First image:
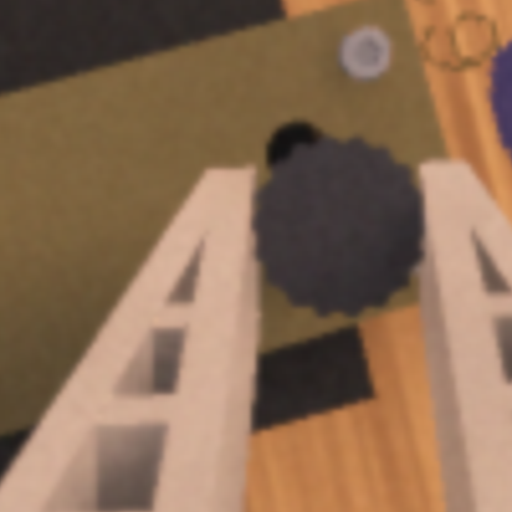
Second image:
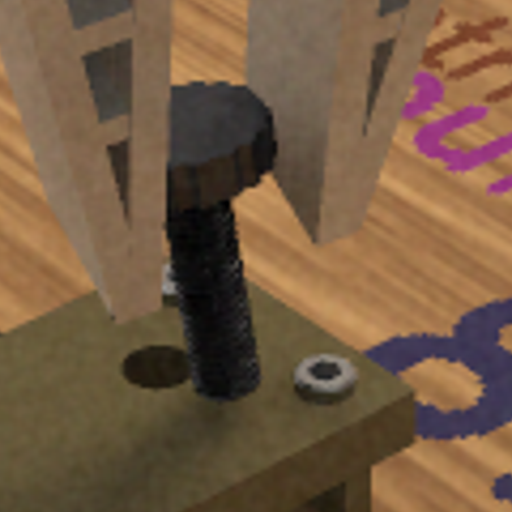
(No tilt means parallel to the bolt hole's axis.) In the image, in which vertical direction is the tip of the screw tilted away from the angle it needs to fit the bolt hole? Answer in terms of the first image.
Down
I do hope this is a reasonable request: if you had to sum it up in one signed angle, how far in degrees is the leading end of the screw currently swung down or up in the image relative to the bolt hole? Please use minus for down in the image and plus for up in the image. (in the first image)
-5.4°
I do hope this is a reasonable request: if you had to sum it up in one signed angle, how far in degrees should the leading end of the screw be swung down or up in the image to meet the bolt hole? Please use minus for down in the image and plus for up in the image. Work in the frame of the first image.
+5.4°
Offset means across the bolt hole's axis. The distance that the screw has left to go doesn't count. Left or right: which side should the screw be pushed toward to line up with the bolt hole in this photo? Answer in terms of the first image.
left
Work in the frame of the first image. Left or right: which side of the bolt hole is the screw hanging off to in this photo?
right
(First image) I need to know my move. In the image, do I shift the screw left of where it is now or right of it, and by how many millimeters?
Left of it, 3.3 mm
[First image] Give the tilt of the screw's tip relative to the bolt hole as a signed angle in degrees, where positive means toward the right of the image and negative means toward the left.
+5.1°
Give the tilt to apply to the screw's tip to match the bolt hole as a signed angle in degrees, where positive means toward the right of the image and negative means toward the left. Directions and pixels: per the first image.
-5.1°
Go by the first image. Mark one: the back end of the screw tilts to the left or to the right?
left
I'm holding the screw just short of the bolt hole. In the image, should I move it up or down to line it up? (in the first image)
up
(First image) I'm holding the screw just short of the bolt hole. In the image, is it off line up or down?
down
